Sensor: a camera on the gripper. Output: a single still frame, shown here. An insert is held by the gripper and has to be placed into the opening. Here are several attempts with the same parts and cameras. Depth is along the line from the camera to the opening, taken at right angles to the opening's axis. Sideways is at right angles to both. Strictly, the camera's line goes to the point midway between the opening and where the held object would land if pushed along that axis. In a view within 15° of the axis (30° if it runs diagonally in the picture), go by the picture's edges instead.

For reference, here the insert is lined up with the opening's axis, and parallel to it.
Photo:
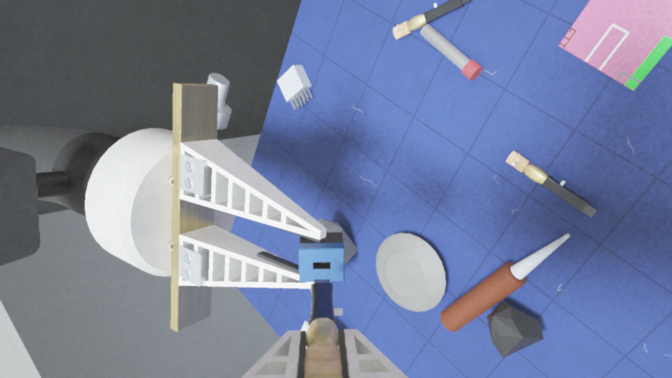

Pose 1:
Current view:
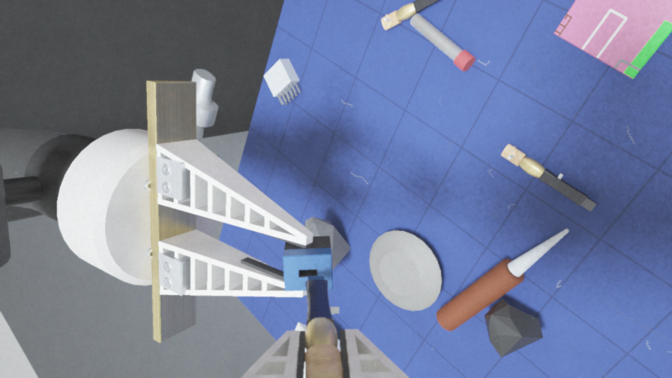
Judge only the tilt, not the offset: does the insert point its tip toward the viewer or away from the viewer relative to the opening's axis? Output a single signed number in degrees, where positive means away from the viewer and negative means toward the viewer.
-1

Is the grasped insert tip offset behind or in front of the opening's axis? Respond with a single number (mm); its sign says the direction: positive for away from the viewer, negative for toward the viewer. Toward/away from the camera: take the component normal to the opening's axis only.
0

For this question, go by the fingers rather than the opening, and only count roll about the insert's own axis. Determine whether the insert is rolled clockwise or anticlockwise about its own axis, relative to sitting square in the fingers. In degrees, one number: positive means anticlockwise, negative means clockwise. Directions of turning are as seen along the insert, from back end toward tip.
0

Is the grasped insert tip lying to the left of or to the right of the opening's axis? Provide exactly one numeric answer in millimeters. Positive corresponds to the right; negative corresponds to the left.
3

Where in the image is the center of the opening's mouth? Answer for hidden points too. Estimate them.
[308, 273]

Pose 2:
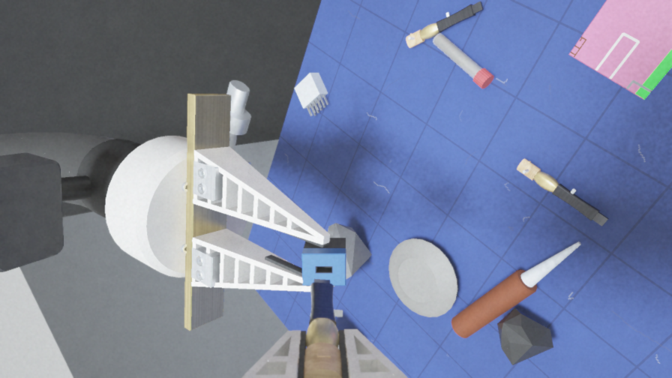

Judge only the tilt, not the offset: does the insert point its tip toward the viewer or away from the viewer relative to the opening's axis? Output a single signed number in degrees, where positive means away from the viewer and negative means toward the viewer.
0

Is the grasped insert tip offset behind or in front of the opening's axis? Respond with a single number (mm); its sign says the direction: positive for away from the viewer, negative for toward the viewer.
-4

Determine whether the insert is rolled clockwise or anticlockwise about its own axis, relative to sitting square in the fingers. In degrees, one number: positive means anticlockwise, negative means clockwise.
-5

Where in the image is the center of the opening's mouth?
[324, 269]

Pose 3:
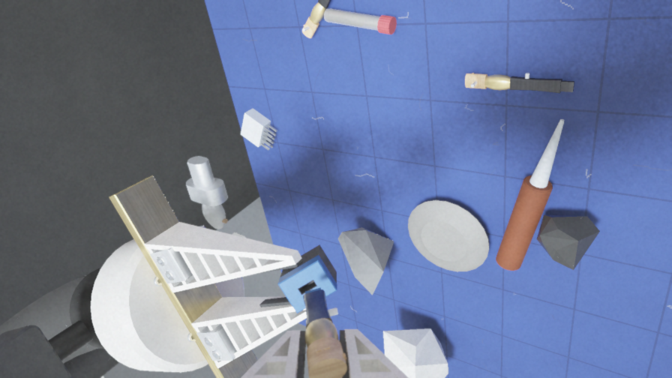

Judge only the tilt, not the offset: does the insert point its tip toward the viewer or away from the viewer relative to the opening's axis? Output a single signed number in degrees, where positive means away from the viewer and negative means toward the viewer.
4

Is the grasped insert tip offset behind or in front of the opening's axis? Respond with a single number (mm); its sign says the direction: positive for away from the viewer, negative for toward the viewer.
-2

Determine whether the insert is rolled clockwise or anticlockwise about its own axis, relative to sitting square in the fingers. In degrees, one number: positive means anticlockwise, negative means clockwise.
14

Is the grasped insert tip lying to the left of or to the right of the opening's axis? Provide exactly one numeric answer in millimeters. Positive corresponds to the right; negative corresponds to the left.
2

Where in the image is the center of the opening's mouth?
[307, 287]

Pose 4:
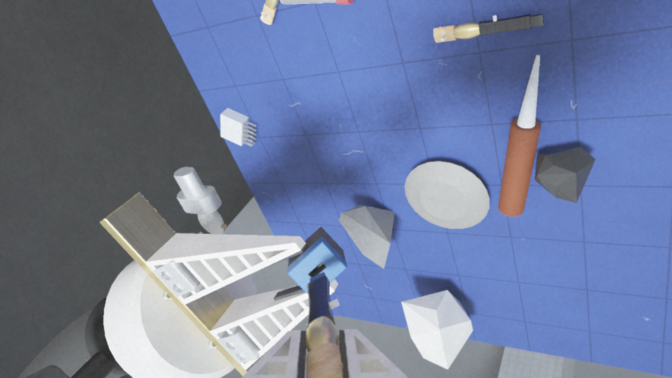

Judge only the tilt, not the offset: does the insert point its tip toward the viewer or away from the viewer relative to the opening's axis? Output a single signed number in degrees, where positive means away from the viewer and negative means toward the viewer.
-4

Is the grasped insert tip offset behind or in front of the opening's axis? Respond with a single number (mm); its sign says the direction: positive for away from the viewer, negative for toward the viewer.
0

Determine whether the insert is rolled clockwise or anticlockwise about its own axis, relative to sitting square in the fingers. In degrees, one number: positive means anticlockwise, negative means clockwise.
25

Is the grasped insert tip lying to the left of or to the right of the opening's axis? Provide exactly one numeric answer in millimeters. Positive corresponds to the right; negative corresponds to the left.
0

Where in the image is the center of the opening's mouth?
[317, 270]

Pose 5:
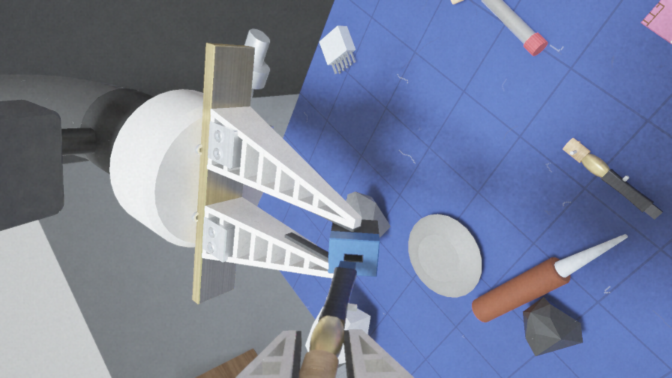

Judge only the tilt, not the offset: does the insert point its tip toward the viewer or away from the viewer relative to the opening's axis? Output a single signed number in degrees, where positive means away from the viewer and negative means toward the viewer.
-6

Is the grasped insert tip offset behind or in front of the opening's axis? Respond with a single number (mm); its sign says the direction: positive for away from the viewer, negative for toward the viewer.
1

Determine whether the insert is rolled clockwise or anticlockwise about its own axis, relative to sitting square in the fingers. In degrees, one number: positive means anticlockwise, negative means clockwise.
-3

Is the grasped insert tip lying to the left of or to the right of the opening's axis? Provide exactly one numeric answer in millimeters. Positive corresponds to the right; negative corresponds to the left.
-2

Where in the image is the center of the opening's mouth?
[353, 258]

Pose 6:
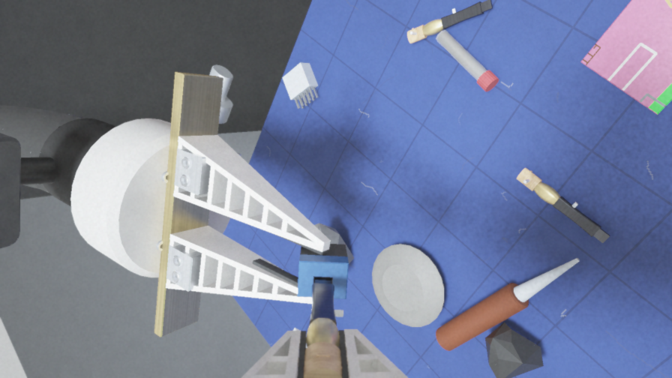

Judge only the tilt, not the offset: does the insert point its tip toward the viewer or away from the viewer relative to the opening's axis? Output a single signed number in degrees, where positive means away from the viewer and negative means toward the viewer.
0

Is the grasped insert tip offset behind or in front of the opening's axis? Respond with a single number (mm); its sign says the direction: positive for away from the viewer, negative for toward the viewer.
0

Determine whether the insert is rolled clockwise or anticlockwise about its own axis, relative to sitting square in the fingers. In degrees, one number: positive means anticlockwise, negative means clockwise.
-4

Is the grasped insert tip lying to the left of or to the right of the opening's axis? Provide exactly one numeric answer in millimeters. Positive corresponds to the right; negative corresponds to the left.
0

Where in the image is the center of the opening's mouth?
[322, 280]

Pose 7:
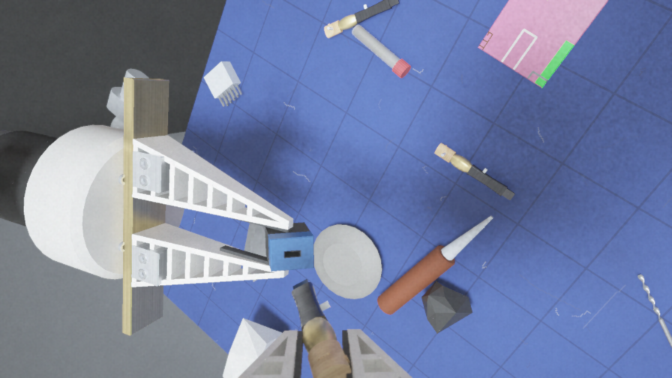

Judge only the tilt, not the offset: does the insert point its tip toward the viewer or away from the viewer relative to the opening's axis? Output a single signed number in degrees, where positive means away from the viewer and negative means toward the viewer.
2

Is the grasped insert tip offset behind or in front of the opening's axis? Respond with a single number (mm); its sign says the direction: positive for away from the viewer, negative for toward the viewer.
2

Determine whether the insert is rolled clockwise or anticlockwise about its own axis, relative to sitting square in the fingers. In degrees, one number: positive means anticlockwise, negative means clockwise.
25

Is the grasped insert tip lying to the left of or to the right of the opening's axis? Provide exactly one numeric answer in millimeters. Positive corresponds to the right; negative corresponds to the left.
-2

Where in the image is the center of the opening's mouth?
[292, 254]
